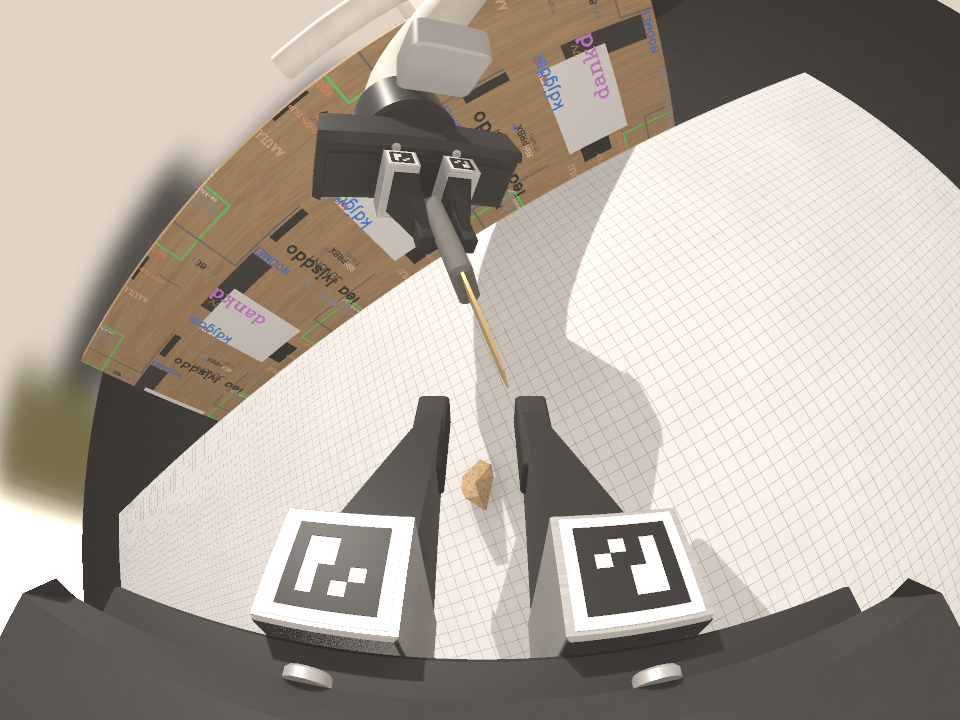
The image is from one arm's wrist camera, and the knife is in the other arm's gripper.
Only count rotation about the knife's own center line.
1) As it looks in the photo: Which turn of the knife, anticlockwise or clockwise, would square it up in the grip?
clockwise
